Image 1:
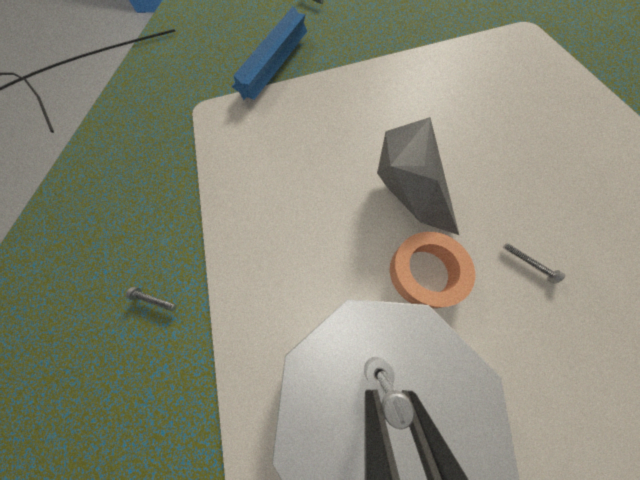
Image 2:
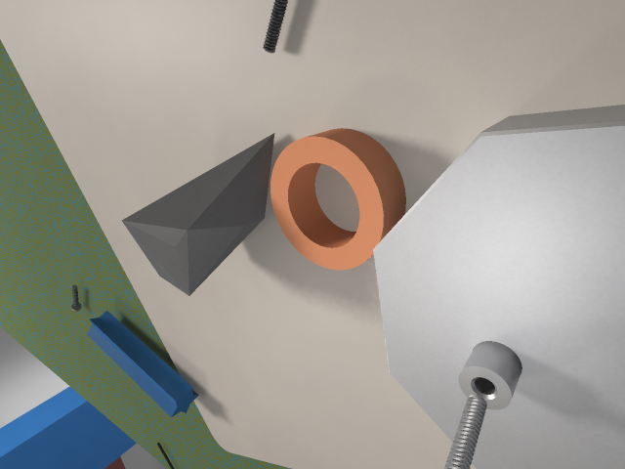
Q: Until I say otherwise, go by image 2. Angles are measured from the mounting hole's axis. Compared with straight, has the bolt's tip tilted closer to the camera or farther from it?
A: Closer to the camera.

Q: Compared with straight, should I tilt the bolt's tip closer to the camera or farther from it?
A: Farther from the camera.

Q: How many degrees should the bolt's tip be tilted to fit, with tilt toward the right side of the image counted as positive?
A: 5°

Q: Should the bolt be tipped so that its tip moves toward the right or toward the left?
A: Its tip should move toward the right.
